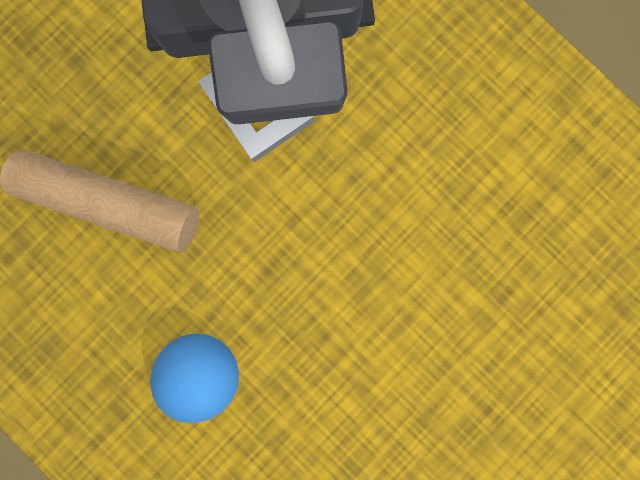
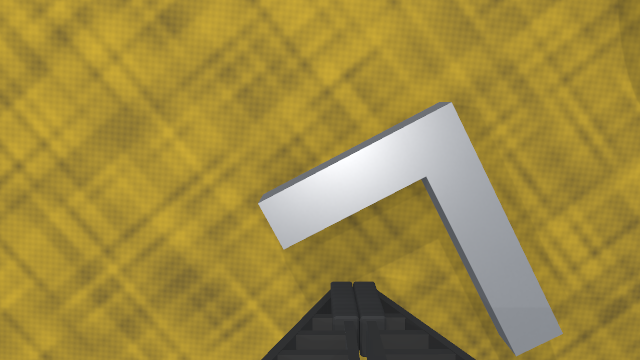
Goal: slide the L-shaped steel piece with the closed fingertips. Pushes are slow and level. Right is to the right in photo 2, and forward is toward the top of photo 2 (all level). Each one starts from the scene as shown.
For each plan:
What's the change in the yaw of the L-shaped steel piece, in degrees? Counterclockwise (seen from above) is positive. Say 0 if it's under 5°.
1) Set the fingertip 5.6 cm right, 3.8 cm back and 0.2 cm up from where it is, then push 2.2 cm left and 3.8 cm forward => 0
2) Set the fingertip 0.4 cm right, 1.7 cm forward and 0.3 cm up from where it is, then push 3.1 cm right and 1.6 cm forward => 0
